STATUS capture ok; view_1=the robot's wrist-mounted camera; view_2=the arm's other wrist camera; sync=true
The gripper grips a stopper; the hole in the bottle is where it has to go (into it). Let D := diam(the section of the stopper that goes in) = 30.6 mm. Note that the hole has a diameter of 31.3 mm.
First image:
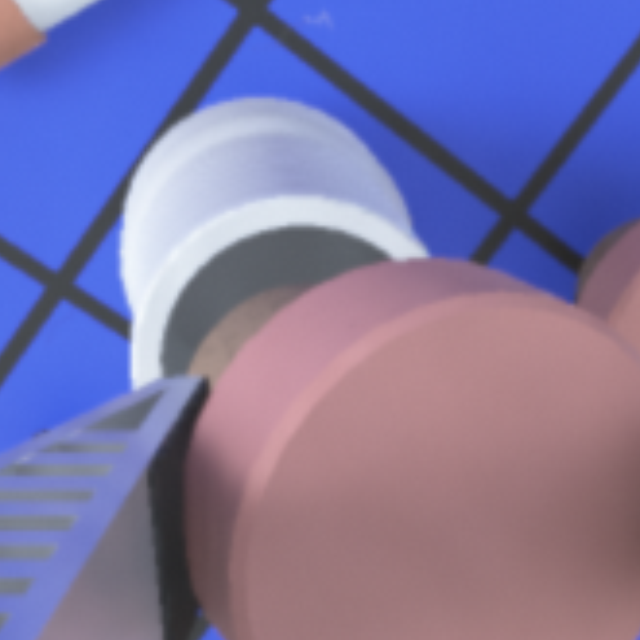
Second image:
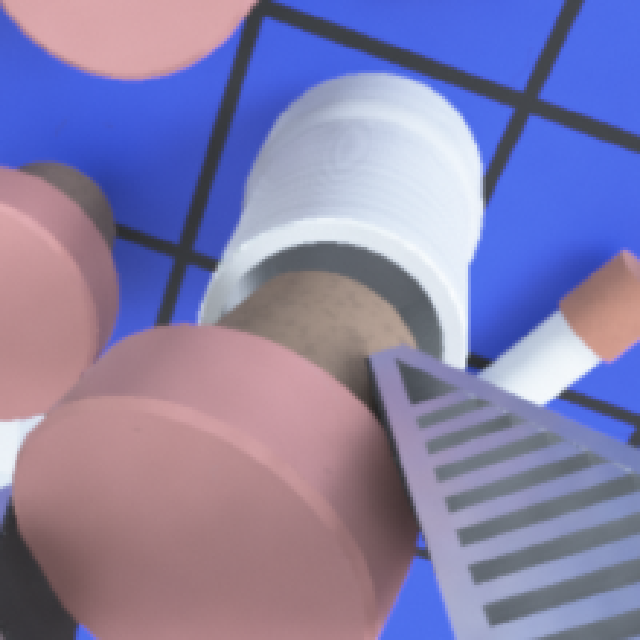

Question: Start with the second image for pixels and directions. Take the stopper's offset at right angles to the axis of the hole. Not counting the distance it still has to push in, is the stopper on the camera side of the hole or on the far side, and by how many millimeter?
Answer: On the camera side, 2.2 mm.
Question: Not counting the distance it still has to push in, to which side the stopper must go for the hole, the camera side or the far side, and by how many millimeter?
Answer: To the far side, 2.2 mm.
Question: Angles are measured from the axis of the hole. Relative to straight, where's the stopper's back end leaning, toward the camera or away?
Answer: It's leaning away from the camera.
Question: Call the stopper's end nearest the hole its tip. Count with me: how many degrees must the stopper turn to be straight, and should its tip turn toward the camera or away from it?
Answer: 8 degrees, away from the camera.
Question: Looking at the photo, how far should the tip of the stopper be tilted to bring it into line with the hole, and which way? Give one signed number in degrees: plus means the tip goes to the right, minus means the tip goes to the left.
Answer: -13°
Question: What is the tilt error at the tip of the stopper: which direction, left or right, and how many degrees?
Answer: Right, 13°
